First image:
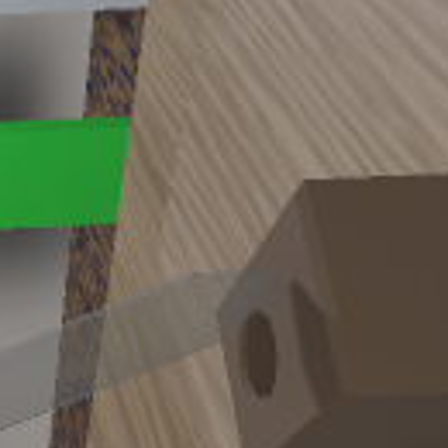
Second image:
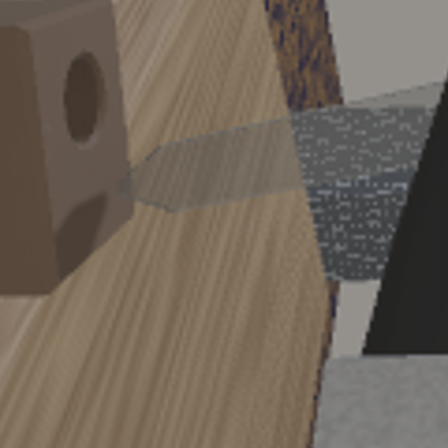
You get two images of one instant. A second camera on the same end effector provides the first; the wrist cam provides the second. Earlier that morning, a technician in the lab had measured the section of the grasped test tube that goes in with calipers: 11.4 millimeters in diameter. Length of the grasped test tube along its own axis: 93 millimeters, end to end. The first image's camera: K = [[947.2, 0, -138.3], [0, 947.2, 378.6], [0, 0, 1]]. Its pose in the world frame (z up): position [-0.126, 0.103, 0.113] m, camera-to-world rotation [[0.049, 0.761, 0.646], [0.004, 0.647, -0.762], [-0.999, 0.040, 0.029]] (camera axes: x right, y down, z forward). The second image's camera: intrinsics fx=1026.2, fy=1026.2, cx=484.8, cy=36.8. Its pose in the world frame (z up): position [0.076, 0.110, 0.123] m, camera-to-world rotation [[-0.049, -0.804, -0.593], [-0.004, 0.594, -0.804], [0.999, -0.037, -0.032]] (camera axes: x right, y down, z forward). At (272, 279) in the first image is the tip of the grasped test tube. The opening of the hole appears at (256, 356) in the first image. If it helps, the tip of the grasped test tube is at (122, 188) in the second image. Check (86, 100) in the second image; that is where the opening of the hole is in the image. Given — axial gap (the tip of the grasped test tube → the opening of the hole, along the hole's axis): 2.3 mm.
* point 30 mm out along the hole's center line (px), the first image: (70, 364)
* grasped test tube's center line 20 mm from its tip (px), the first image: (143, 332)
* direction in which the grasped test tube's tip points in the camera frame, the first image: [0.91, -0.38, -0.13]
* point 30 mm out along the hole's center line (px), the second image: (272, 93)
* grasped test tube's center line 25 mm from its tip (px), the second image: (247, 162)
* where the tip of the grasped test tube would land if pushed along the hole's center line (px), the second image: (109, 188)
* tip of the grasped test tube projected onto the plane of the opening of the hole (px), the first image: (288, 278)

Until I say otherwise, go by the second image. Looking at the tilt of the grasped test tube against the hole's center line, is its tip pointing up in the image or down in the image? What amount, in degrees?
9° down

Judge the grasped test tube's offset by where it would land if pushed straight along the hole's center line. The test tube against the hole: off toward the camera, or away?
away

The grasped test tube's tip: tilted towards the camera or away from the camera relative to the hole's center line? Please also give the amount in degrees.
19° away

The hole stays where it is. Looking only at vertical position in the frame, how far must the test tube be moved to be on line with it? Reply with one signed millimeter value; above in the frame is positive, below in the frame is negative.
+14.5 mm

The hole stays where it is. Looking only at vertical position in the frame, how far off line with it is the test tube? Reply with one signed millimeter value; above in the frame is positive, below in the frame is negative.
-14.5 mm
